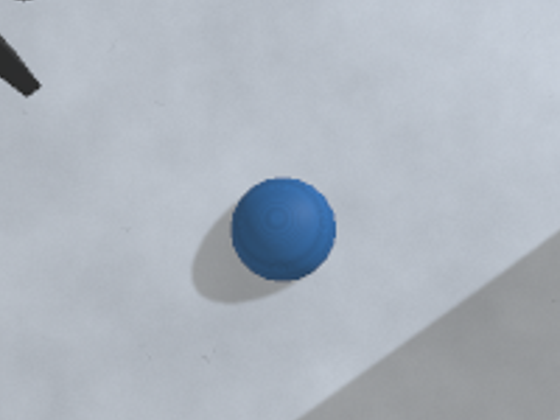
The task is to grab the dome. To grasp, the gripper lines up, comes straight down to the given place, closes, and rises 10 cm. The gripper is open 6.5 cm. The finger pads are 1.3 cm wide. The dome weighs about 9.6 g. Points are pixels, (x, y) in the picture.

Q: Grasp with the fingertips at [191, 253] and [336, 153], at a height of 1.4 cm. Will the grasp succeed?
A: No
